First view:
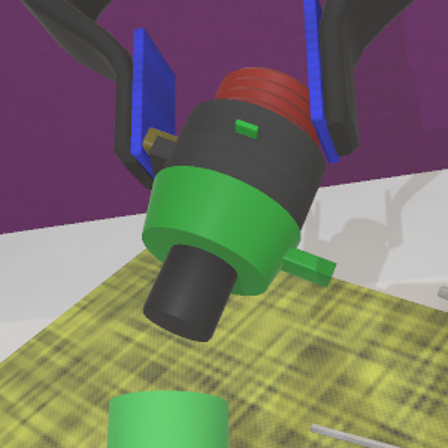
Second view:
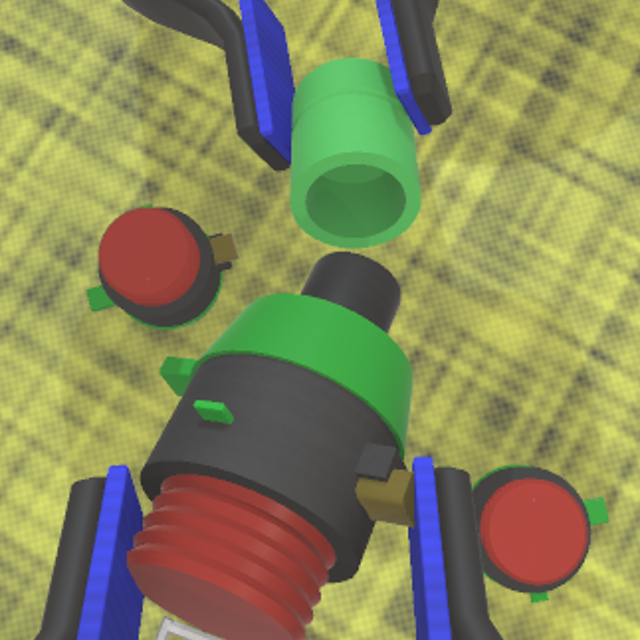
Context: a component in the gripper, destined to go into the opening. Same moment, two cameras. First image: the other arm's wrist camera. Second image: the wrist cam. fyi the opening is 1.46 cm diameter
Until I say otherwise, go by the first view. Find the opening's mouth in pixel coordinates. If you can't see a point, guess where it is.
(169, 404)
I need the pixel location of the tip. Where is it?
(175, 326)
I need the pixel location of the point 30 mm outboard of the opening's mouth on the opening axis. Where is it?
(173, 234)
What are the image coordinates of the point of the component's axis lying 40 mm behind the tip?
(262, 133)
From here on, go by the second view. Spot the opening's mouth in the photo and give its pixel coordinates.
(355, 202)
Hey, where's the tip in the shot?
(358, 281)
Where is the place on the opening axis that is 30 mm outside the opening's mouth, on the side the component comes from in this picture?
(363, 369)
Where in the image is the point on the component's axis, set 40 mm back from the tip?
(235, 551)
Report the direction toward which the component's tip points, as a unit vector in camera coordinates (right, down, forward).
[0.35, -0.74, 0.57]
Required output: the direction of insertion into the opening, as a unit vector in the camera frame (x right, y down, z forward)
[-0.03, -0.73, 0.68]
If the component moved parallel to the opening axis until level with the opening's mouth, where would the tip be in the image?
(355, 212)
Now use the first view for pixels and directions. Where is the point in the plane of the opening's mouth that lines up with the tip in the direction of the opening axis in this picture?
(174, 406)
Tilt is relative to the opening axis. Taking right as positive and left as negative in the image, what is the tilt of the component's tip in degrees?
-22°
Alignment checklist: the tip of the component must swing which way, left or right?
right
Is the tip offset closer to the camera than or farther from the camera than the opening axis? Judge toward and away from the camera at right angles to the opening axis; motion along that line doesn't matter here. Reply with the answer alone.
Farther
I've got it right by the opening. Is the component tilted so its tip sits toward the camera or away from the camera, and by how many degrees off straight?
Tip away from the camera, 4°
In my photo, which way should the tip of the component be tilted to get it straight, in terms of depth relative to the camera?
Toward the camera
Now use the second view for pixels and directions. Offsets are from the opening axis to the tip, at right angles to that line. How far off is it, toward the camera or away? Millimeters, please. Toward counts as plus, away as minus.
-1.9 mm
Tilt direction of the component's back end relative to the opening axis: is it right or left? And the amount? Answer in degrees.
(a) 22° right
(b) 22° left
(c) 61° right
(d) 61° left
b
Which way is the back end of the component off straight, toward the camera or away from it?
Away from the camera, by 5°.
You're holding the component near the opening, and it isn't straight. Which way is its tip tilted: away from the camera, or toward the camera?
toward
